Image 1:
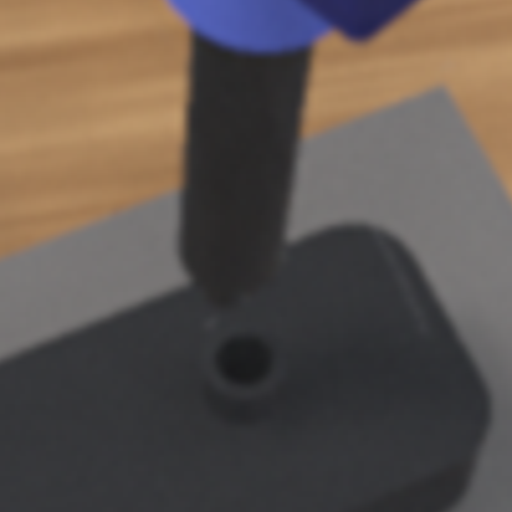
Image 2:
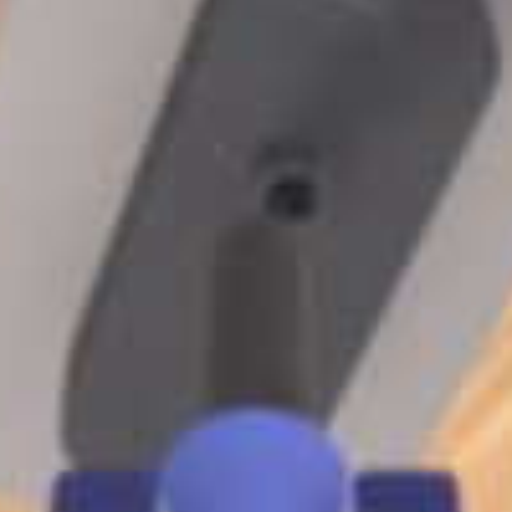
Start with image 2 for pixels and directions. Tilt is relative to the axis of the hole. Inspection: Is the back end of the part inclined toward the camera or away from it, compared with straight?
The back end is inclined 5° toward the camera.
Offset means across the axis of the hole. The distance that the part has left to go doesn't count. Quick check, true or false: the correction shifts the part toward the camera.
False
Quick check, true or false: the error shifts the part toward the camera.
True
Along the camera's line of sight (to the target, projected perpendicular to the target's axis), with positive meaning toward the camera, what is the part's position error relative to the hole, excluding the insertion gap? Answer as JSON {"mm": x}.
{"mm": 1.3}
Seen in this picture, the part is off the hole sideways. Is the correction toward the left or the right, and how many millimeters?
Toward the right, 3.6 mm
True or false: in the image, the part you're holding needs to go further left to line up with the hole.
False
